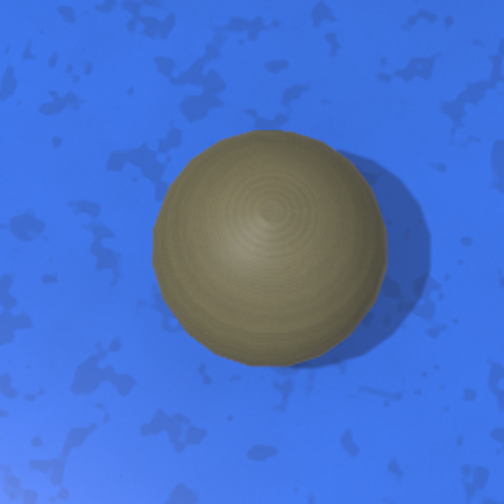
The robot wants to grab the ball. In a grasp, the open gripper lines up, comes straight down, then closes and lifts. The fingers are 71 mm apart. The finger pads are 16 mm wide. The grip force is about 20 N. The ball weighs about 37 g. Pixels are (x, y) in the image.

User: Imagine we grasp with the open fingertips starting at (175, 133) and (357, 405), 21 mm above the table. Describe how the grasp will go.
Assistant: It's held firmly, and lifts cleanly.
